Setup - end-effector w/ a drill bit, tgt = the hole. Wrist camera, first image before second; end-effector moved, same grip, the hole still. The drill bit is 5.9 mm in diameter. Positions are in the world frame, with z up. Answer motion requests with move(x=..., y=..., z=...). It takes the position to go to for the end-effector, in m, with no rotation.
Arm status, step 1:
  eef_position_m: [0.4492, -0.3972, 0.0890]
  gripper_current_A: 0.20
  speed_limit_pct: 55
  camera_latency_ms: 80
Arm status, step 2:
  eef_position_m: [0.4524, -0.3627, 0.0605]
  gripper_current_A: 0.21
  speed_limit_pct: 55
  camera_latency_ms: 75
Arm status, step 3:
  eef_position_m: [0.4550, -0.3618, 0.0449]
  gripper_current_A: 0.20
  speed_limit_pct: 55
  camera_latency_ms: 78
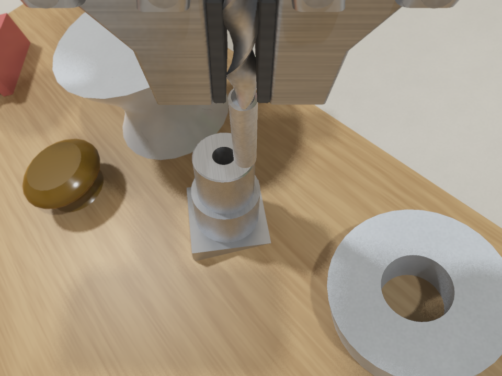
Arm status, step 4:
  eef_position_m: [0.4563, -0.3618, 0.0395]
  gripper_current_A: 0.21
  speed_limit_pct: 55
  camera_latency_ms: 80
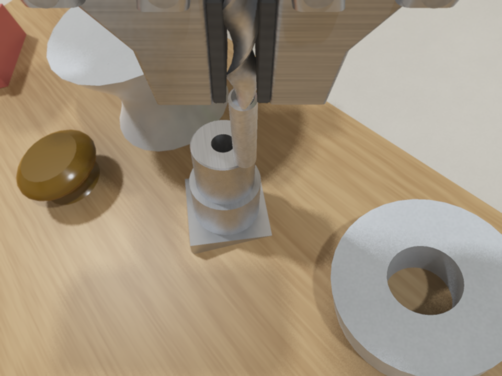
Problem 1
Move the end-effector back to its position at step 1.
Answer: move(x=0.4492, y=-0.3972, z=0.0890)
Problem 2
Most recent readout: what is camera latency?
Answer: 80 ms
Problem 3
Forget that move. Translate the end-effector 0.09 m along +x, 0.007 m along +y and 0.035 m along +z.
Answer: move(x=0.5463, y=-0.3548, z=0.0745)
